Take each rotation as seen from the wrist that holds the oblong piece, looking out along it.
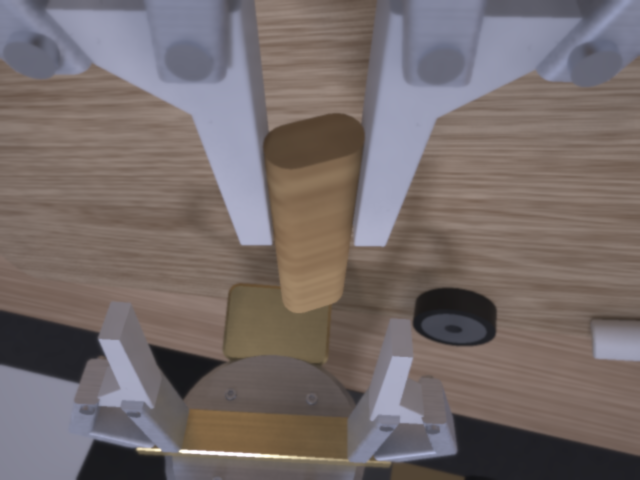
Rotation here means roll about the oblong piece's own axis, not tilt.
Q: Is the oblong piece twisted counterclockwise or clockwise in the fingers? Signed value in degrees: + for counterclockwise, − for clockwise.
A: 19
